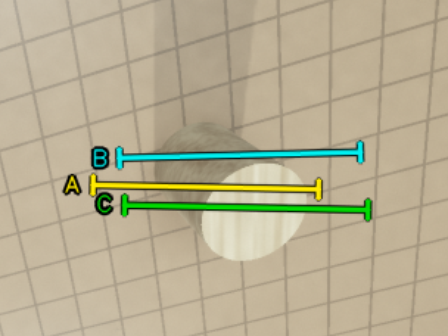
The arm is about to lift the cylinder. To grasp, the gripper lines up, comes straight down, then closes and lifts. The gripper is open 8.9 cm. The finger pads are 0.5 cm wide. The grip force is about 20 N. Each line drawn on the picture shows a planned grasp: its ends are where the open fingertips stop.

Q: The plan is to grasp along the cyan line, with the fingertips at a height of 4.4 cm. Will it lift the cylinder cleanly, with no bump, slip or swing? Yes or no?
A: No
